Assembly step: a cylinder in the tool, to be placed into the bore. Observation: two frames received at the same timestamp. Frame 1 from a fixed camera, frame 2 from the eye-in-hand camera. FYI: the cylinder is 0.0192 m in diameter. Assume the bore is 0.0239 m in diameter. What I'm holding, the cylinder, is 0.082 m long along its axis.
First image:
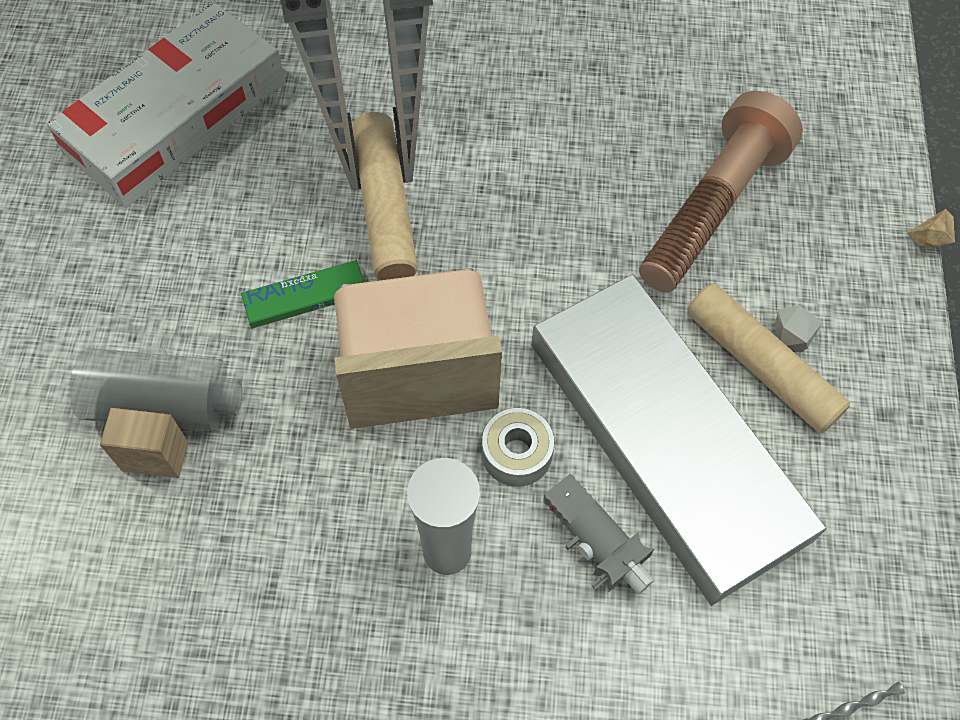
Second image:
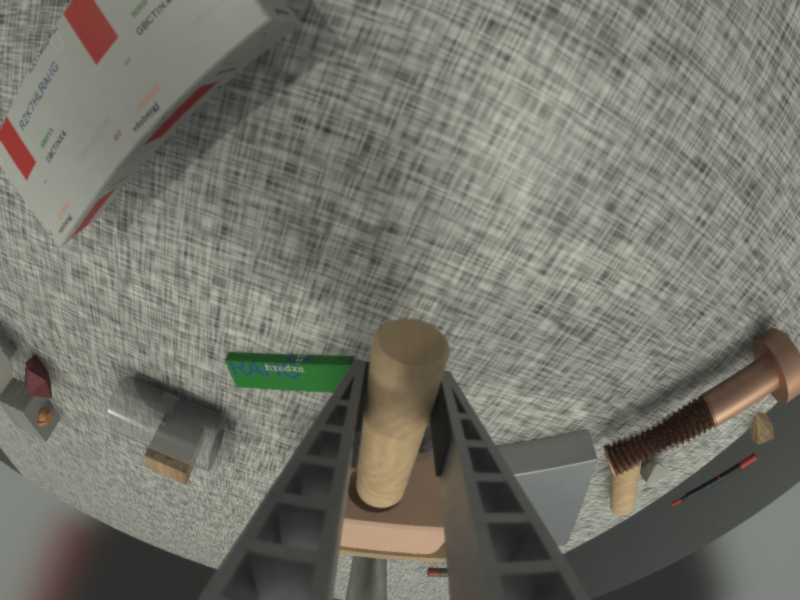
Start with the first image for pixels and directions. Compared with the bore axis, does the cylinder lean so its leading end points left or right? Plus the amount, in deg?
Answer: Right, 0.8°
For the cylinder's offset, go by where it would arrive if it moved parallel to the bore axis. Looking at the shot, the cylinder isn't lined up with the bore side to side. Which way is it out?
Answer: Right
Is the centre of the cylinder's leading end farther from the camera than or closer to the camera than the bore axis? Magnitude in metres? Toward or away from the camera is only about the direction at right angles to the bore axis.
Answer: Closer, 0.0049 m
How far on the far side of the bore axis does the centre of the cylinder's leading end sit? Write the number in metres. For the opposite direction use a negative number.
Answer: -0.0049
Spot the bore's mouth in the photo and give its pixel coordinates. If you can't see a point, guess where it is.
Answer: x=396, y=298
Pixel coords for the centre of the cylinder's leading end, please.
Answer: x=396, y=273
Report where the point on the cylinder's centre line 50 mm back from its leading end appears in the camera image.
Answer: x=381, y=179
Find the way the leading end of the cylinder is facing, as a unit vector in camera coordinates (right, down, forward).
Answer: [0.17, 0.89, -0.42]
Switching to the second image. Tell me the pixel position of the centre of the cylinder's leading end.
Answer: x=380, y=487
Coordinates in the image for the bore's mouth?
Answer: x=375, y=486
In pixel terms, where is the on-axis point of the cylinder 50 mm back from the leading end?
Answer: x=395, y=417
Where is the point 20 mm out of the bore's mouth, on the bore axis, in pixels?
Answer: x=380, y=464
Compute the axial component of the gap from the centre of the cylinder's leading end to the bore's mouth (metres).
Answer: 0.0096 m
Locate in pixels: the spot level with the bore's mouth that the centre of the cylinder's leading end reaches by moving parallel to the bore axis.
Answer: x=377, y=496
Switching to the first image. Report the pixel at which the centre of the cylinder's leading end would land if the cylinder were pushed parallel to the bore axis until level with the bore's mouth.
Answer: x=399, y=292
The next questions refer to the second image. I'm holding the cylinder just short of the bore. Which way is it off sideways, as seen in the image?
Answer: Right.
